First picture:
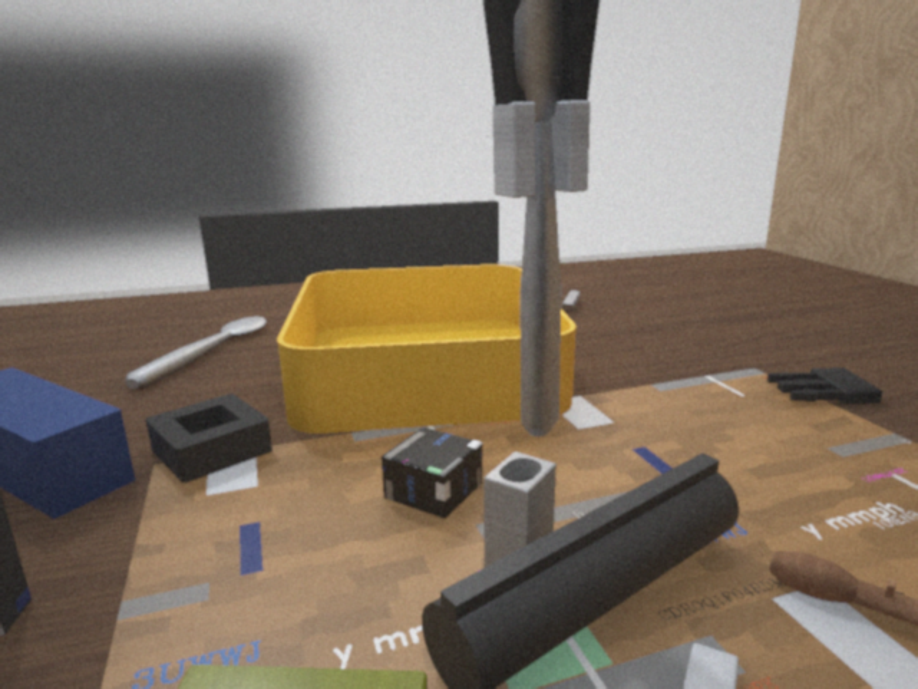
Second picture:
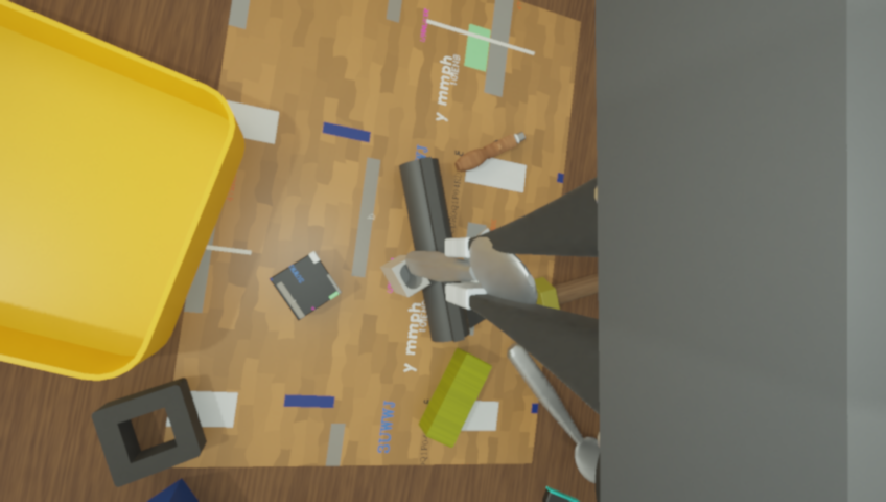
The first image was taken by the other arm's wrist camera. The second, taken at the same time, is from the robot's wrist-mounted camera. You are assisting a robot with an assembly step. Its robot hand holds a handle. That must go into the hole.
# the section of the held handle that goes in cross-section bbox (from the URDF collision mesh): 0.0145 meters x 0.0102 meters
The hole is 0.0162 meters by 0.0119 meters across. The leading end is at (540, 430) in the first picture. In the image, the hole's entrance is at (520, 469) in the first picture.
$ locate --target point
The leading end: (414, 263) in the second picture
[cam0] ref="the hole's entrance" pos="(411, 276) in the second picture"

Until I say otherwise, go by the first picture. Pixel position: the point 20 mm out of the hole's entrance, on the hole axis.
(521, 413)
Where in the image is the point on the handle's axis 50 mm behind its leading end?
(540, 280)
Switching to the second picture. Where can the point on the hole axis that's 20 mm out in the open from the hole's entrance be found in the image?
(420, 277)
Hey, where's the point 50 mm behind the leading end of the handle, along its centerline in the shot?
(440, 266)
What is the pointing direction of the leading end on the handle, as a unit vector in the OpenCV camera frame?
[-0.30, -0.01, 0.95]
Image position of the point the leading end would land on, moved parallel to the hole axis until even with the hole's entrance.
(409, 262)
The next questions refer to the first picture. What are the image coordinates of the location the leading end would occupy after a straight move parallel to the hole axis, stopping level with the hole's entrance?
(539, 462)
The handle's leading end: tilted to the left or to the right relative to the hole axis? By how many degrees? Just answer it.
right, 1°
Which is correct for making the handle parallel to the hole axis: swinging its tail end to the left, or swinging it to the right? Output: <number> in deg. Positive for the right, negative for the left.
1
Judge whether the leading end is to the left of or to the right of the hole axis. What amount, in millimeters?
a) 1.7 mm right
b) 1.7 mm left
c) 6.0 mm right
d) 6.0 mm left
c
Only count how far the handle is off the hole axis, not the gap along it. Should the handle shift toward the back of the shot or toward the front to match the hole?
Toward the front
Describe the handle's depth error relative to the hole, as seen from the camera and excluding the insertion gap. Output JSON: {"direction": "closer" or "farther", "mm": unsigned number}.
{"direction": "farther", "mm": 5.3}
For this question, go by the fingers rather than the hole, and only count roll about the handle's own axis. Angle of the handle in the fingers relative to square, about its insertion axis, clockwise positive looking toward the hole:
-26°
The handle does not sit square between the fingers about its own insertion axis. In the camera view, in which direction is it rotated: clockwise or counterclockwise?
Counterclockwise
